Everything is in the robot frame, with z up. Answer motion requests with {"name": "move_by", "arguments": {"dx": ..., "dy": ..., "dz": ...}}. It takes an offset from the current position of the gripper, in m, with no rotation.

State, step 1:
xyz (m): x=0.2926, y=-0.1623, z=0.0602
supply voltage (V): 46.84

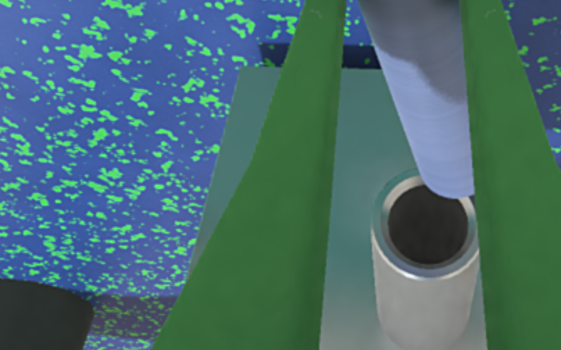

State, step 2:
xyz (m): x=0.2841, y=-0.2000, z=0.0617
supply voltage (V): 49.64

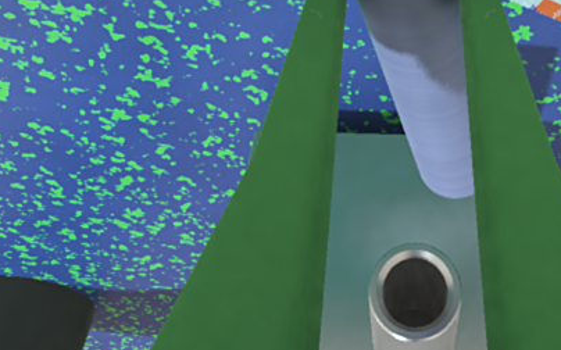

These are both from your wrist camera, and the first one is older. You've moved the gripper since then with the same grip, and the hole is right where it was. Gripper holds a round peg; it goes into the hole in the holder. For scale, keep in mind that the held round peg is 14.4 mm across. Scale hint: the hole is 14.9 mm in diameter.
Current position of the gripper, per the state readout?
x=0.2841, y=-0.2000, z=0.0617
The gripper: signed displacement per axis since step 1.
x=-0.0085, y=-0.0377, z=0.0015
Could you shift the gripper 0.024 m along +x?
{"name": "move_by", "arguments": {"dx": 0.0240, "dy": 0.0000, "dz": 0.0000}}
